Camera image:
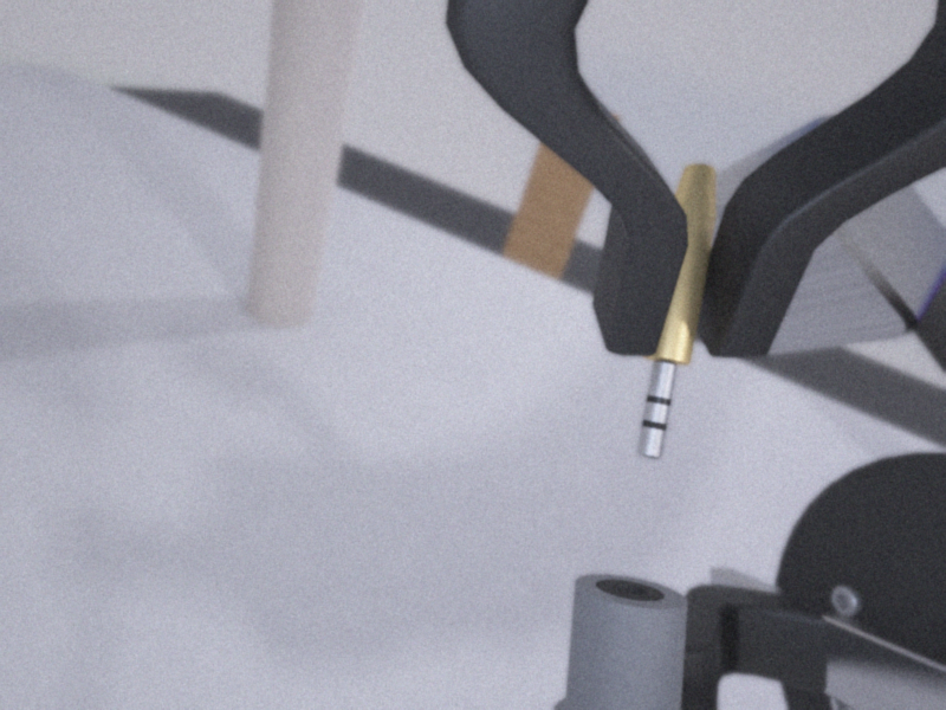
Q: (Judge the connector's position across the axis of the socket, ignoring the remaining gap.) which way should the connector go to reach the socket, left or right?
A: left

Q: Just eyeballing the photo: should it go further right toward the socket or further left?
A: It should go further left.

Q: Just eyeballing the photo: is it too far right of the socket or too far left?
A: It's too far right.

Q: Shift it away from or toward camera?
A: Toward

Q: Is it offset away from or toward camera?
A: Away

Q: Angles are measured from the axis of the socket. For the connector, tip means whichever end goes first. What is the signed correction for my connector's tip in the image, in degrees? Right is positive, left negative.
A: 5.6°

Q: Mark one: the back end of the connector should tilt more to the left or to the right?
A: left

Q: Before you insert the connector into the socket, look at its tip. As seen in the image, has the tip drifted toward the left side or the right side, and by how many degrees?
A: The left side, 5.6 degrees
